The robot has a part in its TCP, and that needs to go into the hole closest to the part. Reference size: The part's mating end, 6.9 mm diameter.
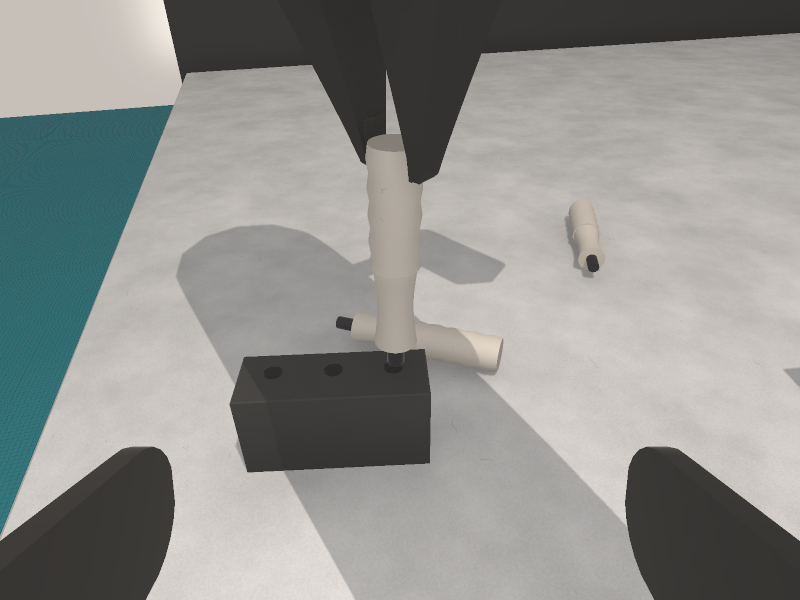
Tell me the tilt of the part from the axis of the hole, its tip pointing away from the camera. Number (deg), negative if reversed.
1

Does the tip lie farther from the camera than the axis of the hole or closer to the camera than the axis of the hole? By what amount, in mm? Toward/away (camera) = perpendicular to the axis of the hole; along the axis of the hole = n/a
farther, 0.9 mm

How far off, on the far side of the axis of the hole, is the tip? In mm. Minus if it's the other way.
0.9

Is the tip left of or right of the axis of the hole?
right

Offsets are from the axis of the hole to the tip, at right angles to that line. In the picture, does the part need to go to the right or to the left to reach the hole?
It needs to go to the left.

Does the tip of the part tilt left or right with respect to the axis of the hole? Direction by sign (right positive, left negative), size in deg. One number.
-1
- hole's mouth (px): [393, 367]
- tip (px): [395, 361]
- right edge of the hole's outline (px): [402, 366]
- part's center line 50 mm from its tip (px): [395, 252]
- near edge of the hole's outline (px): [393, 373]
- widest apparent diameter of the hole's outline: 19 px
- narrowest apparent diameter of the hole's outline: 13 px
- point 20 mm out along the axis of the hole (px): [391, 326]
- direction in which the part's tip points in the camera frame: [0.00, 0.82, 0.57]
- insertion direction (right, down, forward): [0.02, 0.83, 0.55]
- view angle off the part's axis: 49°
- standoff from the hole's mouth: 2.1 mm
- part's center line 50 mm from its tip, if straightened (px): [392, 250]
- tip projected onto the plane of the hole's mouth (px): [395, 365]
